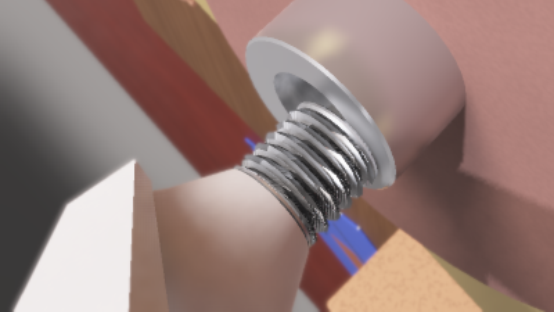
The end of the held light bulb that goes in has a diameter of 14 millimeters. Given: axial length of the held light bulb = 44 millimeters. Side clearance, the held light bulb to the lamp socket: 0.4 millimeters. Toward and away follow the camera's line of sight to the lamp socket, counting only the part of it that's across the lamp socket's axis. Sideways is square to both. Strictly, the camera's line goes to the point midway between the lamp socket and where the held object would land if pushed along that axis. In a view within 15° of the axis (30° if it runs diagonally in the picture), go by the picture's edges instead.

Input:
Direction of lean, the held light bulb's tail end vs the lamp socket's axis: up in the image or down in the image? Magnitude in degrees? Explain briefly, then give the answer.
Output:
Leading end at (338, 139)
30 mm back along its center line: (178, 302)
If it were straight, that would be at (177, 302)
The difference has a component of 0.1 px down in the image
At about 8.6 px/mm, that's 0.1 / 8.6 = 0.0 mm
Its tail end leans asin(0.0 / 30) = 0° that way
Answer: 0 degrees
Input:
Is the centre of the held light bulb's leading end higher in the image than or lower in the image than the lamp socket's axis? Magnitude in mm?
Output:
4.4 mm lower
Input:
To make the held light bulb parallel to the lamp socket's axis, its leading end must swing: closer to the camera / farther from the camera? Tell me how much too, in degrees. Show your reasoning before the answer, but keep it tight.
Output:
Leading end at (338, 139)
30 mm back along its center line: (178, 302)
If it were straight, that would be at (177, 302)
The difference has a component of 0.1 px closer to the camera
At about 1.27 px/mm, that's 0.1 / 1.27 = 0.1 mm
Its tail end leans asin(0.1 / 30) = 0° that way
Answer: 0 degrees
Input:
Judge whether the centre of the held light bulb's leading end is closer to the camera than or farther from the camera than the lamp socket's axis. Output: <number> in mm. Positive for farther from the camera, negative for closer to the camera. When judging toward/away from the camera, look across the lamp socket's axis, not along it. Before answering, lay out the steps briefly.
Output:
Leading end at (338, 139), lamp socket at (314, 115)
Gap along the axis ≈ 0.2 mm
Pushed straight in, it lands at (339, 138)
Its miss has a component of 1.1 px closer to the camera
Scale that way ≈ 2.71 px/mm
Offset = 1.1 / 2.71 = 0.4 mm
Answer: -0.4
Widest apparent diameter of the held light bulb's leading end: 105 px
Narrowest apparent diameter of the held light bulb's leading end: 37 px
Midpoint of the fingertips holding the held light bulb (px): (181, 281)
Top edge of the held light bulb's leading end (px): (301, 102)
